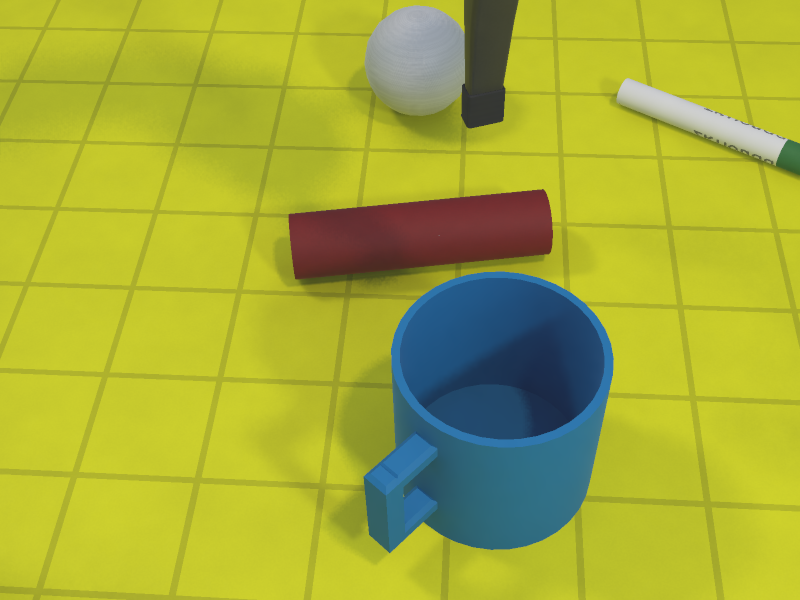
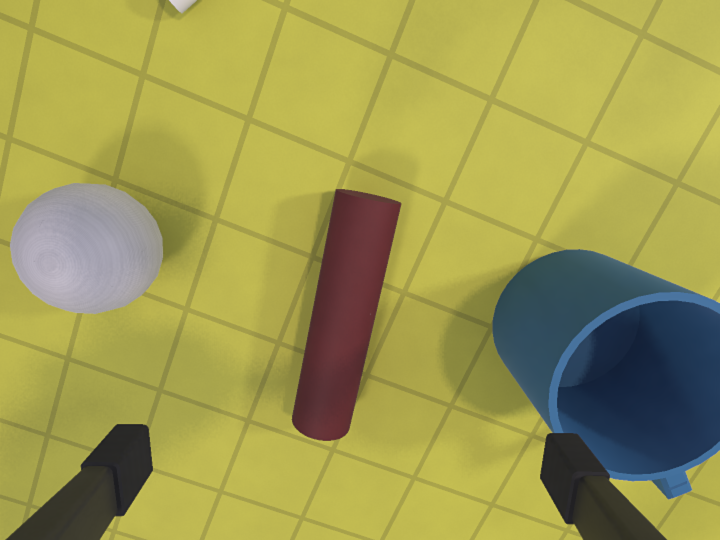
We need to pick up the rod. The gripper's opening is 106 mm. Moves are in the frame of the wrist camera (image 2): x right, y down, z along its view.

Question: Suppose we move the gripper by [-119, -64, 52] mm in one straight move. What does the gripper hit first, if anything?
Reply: Nothing

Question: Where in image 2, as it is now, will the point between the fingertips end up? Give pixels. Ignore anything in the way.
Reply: [44, 233]
